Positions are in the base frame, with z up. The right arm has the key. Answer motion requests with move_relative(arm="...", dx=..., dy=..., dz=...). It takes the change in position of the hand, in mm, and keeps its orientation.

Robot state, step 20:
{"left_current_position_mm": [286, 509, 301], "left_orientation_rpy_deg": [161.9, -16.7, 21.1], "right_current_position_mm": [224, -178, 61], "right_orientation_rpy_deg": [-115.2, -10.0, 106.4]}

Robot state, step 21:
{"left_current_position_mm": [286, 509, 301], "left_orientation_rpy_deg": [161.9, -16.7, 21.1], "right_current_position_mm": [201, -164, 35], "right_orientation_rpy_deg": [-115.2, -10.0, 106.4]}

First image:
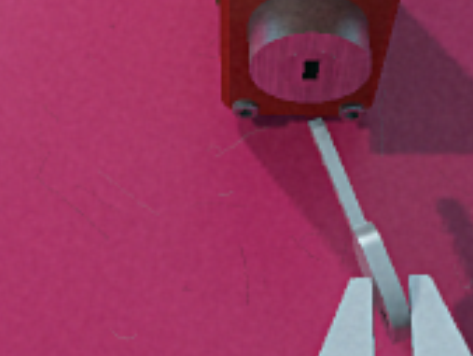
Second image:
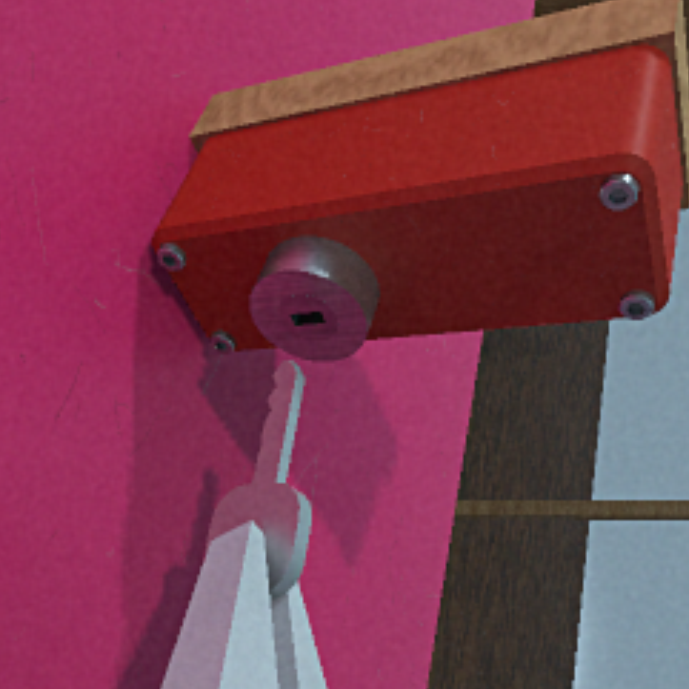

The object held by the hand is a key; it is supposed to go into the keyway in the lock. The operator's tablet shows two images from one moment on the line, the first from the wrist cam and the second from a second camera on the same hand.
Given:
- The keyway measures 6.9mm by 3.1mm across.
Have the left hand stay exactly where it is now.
move_relative(arm="left", dx=0, dy=0, dz=0)
